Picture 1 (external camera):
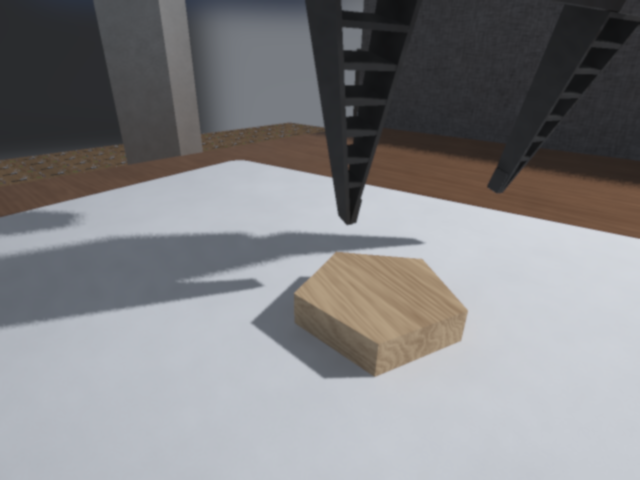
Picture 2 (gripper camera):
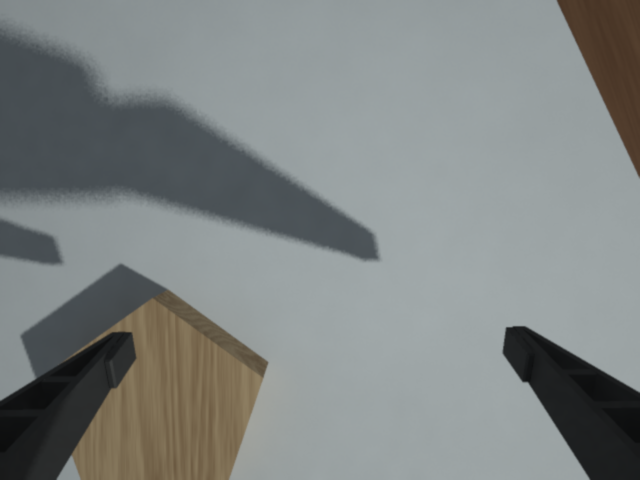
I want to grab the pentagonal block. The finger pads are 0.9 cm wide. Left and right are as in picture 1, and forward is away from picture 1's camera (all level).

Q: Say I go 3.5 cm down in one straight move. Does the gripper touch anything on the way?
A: Yes.
